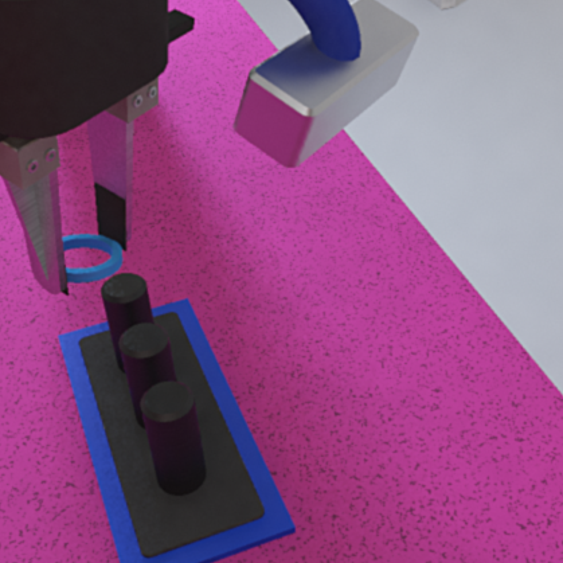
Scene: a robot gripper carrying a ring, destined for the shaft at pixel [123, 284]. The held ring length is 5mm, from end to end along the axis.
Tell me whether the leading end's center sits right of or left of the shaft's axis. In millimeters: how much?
15.2 mm left
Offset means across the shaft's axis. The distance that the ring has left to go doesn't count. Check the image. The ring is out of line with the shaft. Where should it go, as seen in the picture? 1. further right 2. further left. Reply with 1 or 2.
1
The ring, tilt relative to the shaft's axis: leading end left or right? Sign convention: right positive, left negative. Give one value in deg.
-9
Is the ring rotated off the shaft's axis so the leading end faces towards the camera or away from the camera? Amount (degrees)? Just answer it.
8 deg towards
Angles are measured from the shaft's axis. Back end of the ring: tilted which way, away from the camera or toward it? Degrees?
Away from the camera, 8°
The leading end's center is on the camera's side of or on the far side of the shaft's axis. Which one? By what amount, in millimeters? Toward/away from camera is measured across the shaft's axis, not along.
14.6 mm to the camera's side
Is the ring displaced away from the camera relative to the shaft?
No
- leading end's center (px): (81, 262)
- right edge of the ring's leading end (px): (122, 259)
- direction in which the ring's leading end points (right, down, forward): [-0.05, 0.88, 0.48]
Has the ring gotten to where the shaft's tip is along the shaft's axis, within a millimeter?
no
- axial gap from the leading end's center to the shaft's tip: 28.2 mm
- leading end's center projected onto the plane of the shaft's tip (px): (94, 312)
